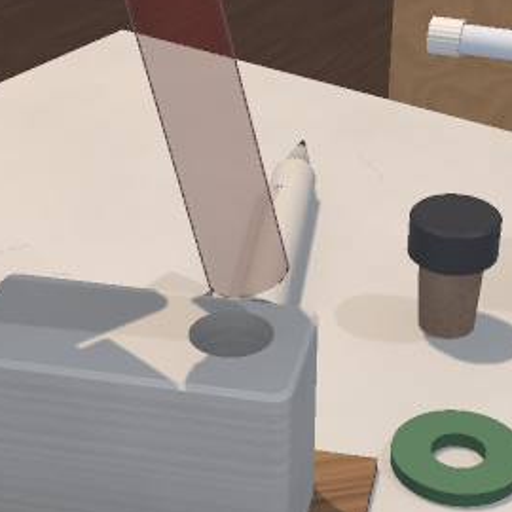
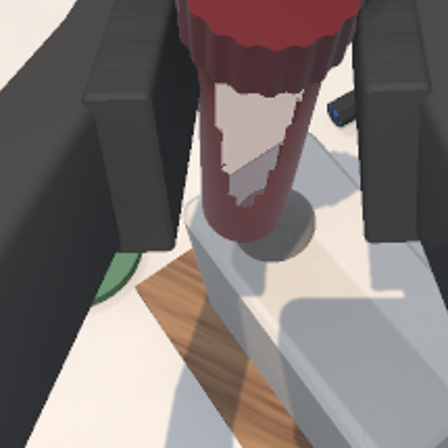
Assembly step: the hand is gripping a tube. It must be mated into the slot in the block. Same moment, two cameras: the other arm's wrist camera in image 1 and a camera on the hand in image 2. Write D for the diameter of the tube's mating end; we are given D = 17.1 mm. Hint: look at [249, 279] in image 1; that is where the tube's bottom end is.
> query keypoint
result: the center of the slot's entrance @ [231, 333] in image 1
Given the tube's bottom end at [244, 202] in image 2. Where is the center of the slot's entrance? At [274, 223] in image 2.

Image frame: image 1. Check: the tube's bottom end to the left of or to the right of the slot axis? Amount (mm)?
4 mm right
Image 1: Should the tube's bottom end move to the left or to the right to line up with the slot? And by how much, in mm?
4 mm left
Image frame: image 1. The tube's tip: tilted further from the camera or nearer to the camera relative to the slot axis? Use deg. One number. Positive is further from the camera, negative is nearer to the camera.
-5
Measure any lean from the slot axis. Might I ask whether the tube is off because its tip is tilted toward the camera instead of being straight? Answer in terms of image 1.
Yes
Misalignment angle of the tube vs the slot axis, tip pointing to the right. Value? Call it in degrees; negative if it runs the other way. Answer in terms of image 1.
14
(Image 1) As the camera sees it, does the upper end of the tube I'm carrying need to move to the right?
Yes
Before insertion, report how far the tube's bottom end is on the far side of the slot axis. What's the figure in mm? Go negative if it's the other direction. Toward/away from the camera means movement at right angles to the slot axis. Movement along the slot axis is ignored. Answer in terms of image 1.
4
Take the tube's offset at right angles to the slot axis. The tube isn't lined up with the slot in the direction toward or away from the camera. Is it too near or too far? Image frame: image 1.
Too far
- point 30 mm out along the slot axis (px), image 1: [229, 205]
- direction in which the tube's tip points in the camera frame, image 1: [0.22, 0.86, 0.46]
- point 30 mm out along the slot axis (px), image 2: [263, 153]
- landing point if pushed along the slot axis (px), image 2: [249, 225]
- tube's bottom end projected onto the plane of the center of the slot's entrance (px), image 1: [250, 323]
